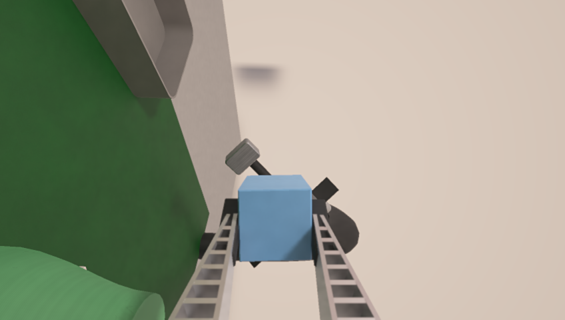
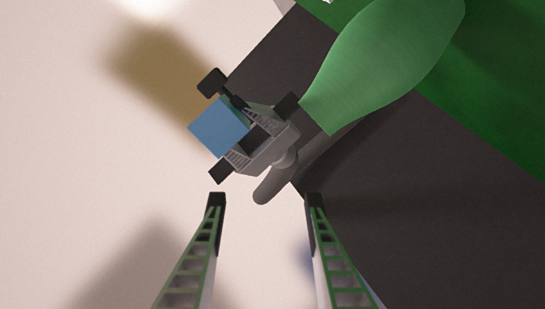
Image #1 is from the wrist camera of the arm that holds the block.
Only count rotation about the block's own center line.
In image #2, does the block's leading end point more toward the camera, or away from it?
Toward
